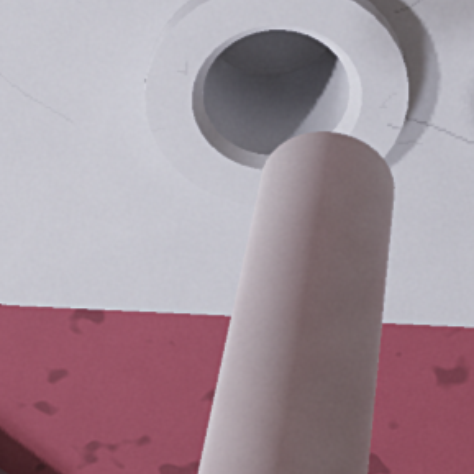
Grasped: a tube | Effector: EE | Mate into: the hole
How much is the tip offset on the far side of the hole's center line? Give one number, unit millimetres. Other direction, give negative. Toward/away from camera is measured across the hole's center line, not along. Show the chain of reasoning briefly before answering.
Tip at (327, 187), hole at (276, 99)
Gap along the axis ≈ 18.2 mm
Pushed straight in, it lands at (318, 107)
Its miss has a component of 11.1 px farther from the camera
Scale that way ≈ 6.68 px/mm
Offset = 11.1 / 6.68 = 1.7 mm
Answer: 1.7
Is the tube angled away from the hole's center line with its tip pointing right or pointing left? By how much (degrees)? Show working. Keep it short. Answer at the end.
Tip at (327, 187)
30 mm back along its center line: (302, 350)
If it were straight, that would be at (345, 351)
The difference has a component of 42.9 px left
At about 9.61 px/mm, that's 42.9 / 9.61 = 4.5 mm
Its rear end leans asin(4.5 / 30) = 9° that way, so its tip points right
Answer: 9 degrees right
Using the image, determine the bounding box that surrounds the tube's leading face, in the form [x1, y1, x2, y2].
[260, 131, 394, 241]
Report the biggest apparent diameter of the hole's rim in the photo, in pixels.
148
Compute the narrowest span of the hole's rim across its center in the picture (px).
125
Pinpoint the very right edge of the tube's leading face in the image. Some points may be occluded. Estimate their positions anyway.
(394, 187)
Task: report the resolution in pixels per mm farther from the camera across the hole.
6.7
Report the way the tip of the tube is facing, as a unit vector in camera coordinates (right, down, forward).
[0.15, -0.58, 0.80]
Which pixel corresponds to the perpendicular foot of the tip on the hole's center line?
(282, 180)
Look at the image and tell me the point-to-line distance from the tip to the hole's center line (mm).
5.4
